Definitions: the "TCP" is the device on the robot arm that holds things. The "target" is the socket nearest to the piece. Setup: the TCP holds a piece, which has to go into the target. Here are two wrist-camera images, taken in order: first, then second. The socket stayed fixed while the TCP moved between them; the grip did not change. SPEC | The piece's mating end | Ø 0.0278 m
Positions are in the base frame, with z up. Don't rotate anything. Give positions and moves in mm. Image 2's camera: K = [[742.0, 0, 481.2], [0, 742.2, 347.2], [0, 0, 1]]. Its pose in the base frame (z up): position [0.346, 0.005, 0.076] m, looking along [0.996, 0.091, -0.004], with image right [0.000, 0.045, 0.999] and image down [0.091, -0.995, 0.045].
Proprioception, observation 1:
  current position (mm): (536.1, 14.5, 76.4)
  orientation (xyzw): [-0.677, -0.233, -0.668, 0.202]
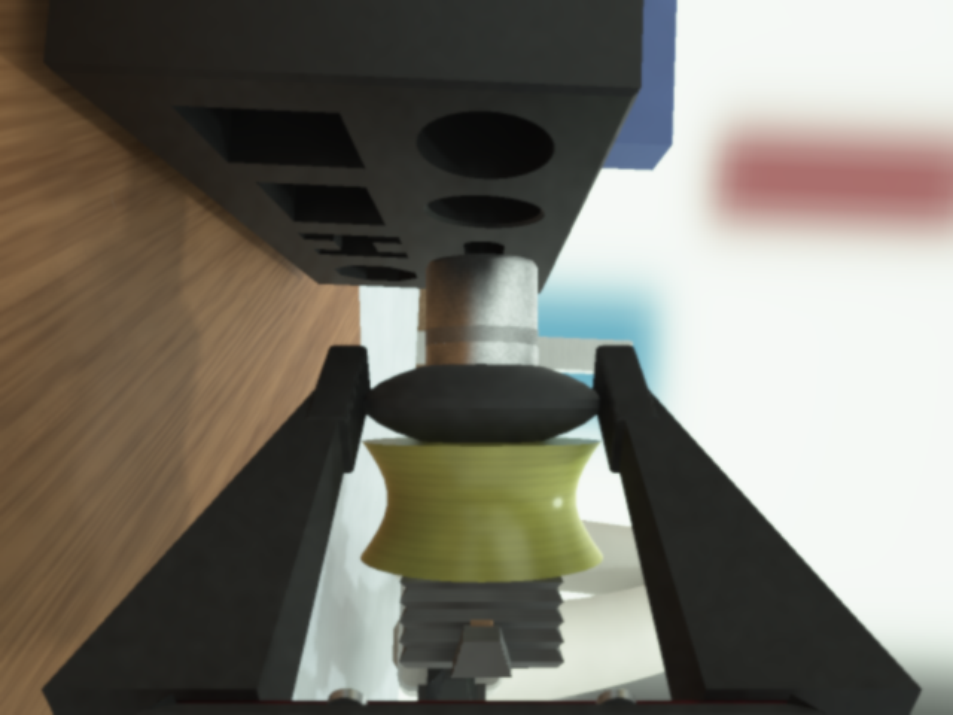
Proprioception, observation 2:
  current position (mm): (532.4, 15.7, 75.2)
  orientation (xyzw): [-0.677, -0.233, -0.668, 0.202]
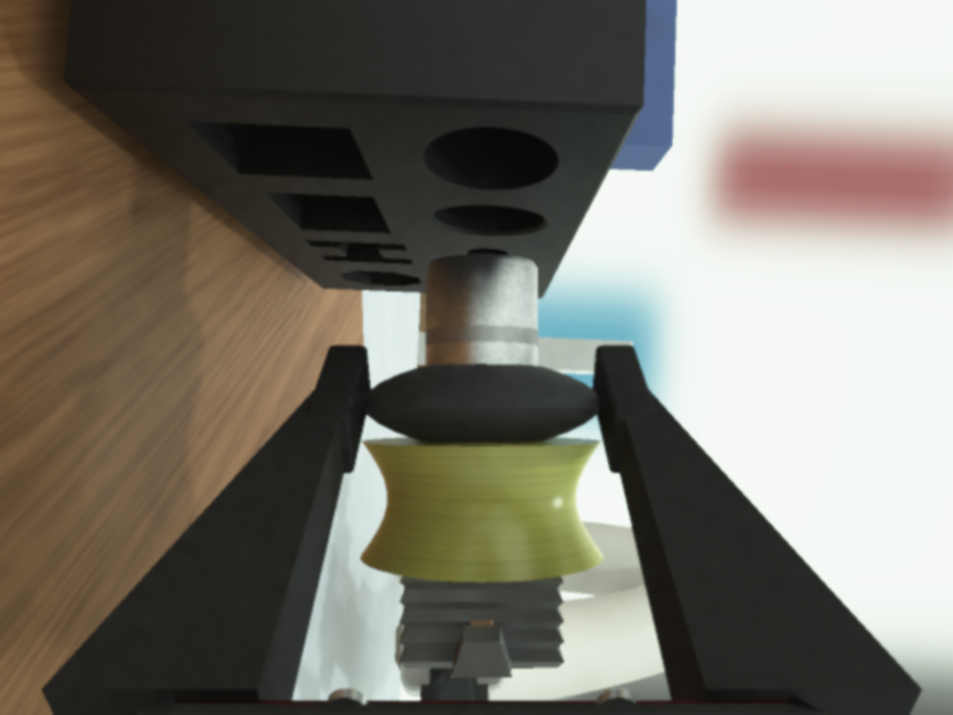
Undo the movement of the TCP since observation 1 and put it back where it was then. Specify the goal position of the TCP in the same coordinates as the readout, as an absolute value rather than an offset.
(536.1, 14.5, 76.4)
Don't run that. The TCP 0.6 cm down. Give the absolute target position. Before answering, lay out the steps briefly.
Now at (532.4, 15.7, 75.2)
Move by (0.0, 0.0, -6.0)
x: 532.4 + 0.0 = 532.4
y: 15.7 + 0.0 = 15.7
z: 75.2 - 6.0 = 69.2
So: (532.4, 15.7, 69.2)
